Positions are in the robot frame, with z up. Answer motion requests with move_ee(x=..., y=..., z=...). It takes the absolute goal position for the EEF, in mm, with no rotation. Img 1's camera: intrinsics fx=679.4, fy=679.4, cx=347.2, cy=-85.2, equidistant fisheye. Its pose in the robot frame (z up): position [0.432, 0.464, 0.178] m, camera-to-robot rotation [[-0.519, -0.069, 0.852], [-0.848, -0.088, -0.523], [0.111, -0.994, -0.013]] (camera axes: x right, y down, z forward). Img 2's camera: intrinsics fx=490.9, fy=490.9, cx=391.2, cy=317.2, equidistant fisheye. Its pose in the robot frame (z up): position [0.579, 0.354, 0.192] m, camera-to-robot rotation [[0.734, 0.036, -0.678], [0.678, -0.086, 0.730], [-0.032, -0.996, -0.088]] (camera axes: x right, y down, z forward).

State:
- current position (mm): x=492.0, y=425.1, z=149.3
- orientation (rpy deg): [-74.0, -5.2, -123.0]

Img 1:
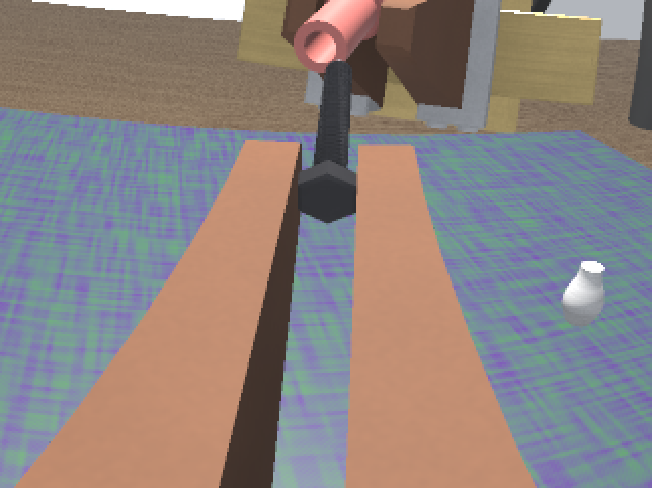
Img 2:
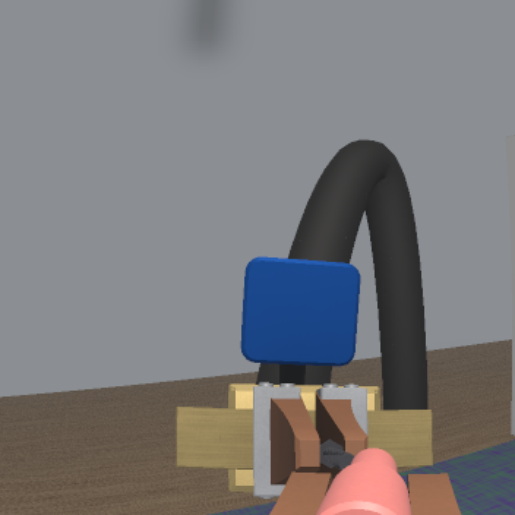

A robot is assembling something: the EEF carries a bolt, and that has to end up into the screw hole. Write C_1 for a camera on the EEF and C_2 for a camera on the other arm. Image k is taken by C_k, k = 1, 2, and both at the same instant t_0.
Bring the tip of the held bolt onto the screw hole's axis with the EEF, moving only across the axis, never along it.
move_ee(x=495.9, y=428.7, z=149.3)
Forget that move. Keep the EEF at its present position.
move_ee(x=492.0, y=425.1, z=149.3)
